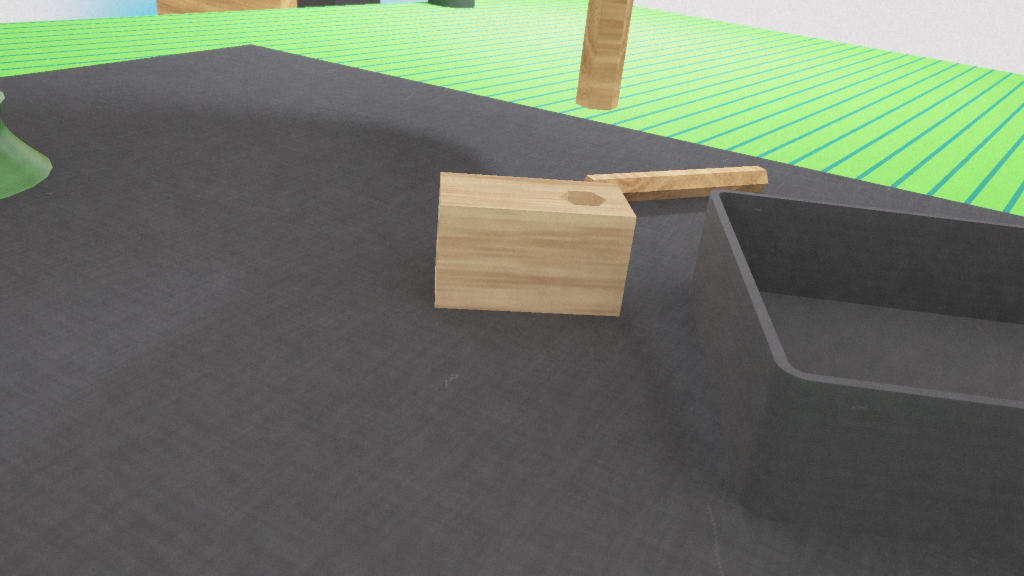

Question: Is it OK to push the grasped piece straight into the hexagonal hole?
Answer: Yes. It's lined up and straight, so push it straight in.
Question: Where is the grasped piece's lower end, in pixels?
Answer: (596, 105)
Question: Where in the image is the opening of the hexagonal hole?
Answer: (583, 198)
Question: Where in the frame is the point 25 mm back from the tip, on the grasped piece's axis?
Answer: (610, 8)
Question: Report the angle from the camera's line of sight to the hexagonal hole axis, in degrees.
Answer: 71 deg
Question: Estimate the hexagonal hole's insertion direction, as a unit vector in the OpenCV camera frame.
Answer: [-0.09, 0.89, 0.44]
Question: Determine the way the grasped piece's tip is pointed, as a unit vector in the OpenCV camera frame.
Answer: [-0.09, 0.89, 0.44]
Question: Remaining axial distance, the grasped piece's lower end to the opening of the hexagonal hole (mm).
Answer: 26.7 mm
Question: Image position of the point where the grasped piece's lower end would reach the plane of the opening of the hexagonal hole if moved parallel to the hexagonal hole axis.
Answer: (583, 198)
